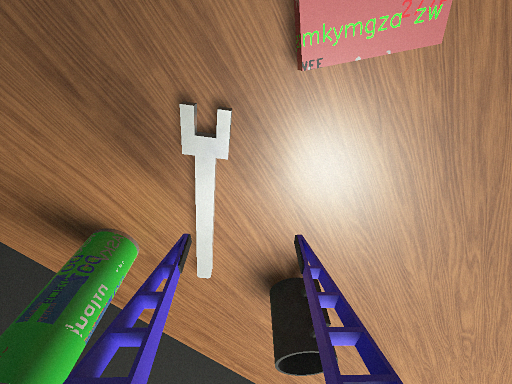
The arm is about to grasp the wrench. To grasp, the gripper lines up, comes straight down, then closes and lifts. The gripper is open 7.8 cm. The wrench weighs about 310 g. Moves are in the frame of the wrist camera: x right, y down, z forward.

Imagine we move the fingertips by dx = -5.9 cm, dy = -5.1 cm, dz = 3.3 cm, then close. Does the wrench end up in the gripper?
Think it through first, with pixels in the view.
Open fingertips: [137, 174] and [223, 175]
Their height above the table: 0.4 cm
Way in: clear.
The fingers overlap it by 0.6 cm from their tips.
Width at the pads: 1.7 cm
Once gripped, the pads press on it head-on.
Weight: about 310 g
Center of mass: [205, 204], 3.2 cm horizontally from the middle of where it's gripped
The pads can hold that.
Answer: Yes

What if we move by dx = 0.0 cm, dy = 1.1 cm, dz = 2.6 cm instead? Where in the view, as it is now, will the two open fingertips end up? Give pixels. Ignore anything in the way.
[200, 244] and [289, 244]

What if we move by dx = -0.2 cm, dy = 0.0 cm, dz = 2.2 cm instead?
[197, 232] and [287, 232]

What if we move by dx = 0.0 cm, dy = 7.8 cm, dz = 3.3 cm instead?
[202, 315] and [287, 315]

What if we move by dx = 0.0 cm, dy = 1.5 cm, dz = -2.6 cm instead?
[178, 270] and [301, 270]

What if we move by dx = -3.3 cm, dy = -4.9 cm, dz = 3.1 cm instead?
[165, 175] and [252, 176]

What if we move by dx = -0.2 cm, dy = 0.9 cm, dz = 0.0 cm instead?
[188, 249] and [292, 249]

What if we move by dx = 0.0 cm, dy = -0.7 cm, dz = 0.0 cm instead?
[191, 228] and [294, 229]
